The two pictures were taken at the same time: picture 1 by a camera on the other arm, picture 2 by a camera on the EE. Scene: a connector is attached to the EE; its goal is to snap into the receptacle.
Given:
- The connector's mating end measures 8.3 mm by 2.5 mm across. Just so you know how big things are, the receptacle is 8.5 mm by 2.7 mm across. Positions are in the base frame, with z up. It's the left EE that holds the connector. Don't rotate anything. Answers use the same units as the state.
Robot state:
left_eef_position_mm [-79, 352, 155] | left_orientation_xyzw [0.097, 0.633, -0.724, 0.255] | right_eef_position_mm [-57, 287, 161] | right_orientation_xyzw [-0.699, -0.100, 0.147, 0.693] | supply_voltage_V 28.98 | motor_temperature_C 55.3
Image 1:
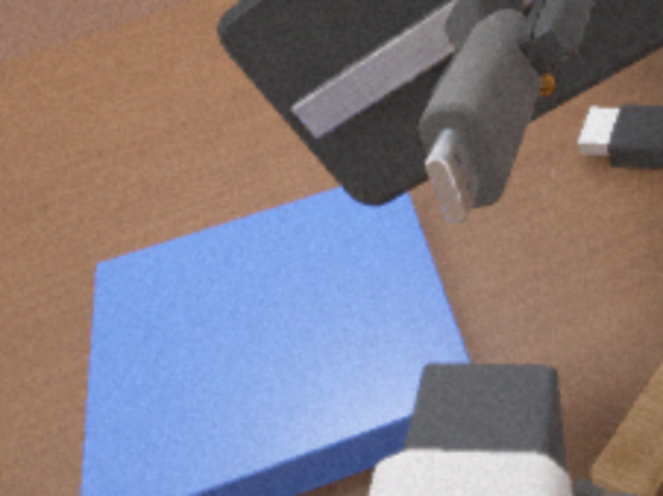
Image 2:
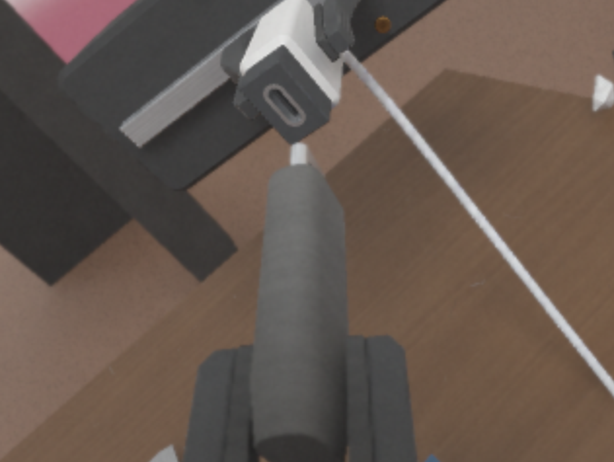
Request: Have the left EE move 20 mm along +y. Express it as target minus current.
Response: [0, 20, 0]

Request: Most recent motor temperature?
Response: 55.3 C
